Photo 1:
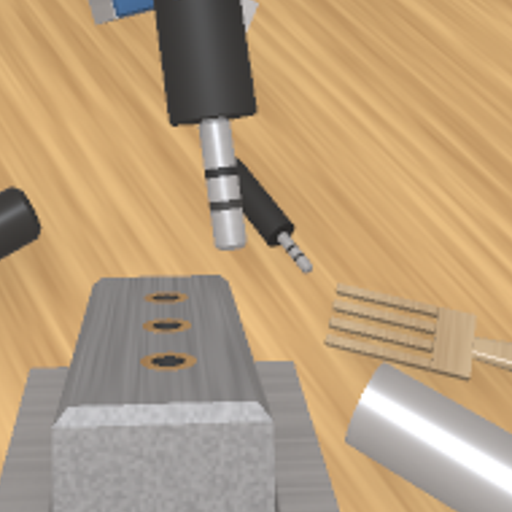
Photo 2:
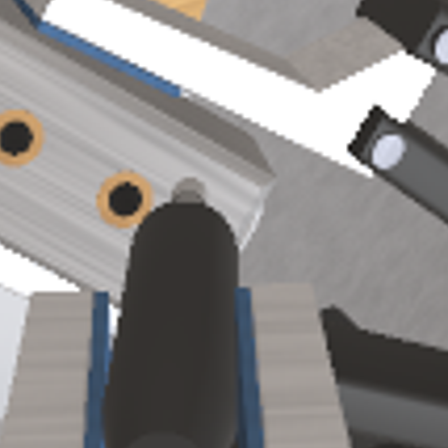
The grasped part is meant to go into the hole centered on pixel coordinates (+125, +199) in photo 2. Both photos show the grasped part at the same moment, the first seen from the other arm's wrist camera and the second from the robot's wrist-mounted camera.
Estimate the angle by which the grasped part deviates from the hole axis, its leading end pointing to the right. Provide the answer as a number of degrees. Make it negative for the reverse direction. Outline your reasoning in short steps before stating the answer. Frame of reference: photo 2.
Leading end at (190, 192)
30 mm back along its center line: (176, 339)
If it were straight, that would be at (243, 329)
The difference has a component of 67.3 px to the left
At about 12.73 px/mm, that's 67.3 / 12.73 = 5.3 mm
Its back end leans asin(5.3 / 30) = 10° that way, so its leading end points to the right
Answer: 10

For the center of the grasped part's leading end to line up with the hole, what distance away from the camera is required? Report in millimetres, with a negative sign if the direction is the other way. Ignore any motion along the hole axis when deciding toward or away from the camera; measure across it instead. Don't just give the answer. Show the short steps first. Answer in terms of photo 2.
Photo 2: leading end at (190, 192), hole at (125, 199)
Photo 1: leading end at (231, 249), hole at (168, 361)
Let g be the gap along the axis, d the offset away from photo 2's camera, and s the offset to the right in photo 2
s ≈ 6.5 mm
In photo 2 it looks 1.3 mm out along the axis: 0.36 g + 0.93 d - 0.05 s = 1.3
In photo 1 it looks 11.1 mm out along the axis: 0.95 g - 0.23 d - 0.19 s = 11.1
Solving: g = 12.3 mm, d = -3.0 mm
Answer: 3.0

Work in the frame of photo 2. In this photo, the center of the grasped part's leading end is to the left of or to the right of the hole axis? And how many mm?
right, 6.5 mm
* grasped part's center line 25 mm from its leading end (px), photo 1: (199, 21)
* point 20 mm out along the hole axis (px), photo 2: (146, 277)
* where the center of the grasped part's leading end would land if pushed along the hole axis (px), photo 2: (173, 151)
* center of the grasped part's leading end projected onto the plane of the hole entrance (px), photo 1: (234, 365)

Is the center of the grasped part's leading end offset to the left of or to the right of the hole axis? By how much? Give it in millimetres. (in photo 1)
right, 7.0 mm

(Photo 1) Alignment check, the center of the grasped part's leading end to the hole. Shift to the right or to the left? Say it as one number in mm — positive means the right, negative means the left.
-7.0
